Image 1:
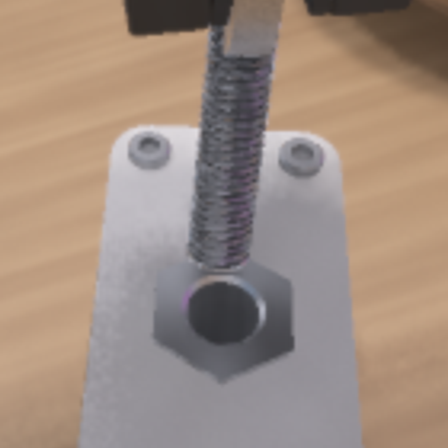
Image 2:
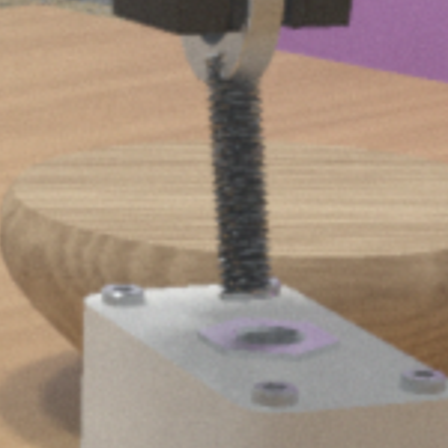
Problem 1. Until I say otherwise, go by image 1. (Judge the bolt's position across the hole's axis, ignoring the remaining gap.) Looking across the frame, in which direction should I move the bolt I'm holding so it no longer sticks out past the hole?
To the right.

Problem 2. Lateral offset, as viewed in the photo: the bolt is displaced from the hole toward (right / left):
Left

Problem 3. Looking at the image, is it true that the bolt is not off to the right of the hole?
Yes

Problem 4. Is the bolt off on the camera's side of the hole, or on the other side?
the other side

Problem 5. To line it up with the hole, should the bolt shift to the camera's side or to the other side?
the camera's side

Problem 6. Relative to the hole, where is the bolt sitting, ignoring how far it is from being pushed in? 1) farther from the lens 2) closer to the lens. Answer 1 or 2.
1

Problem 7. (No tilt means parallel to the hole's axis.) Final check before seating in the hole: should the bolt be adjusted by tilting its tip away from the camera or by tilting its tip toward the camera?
It should be adjusted by tilting its tip 19.8° away from the camera.

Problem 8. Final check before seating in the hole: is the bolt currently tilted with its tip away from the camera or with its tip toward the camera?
It is tilted with its tip 19.8° toward the camera.

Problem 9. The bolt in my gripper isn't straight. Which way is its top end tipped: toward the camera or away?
Away from the camera.
